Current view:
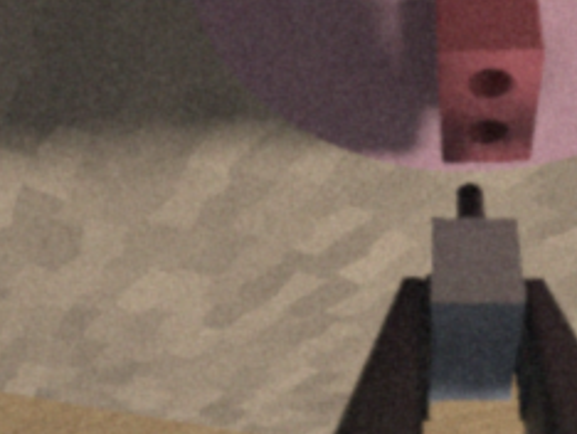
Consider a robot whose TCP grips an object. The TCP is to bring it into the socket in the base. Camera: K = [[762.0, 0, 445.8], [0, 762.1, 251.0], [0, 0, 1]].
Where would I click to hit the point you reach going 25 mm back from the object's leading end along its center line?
(473, 332)
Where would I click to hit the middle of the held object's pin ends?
(468, 218)
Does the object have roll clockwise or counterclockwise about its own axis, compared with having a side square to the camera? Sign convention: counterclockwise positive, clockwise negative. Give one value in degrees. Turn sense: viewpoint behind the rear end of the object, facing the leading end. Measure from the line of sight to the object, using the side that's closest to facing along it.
-4
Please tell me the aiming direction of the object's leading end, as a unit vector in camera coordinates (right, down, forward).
[-0.01, -0.73, 0.69]
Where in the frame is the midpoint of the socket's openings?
(488, 112)
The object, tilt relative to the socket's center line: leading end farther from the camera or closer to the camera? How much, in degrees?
farther, 14°
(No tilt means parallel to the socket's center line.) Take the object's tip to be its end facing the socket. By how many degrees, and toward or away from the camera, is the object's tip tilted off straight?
14 degrees, away from the camera.
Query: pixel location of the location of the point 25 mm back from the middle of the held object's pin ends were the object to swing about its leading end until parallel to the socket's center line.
(473, 352)
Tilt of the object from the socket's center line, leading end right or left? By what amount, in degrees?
0°
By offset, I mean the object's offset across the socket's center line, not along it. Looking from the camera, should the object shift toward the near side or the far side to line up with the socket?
Near side
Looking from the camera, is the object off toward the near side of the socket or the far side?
Far side
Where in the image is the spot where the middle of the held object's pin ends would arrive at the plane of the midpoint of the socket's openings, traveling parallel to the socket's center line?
(466, 172)
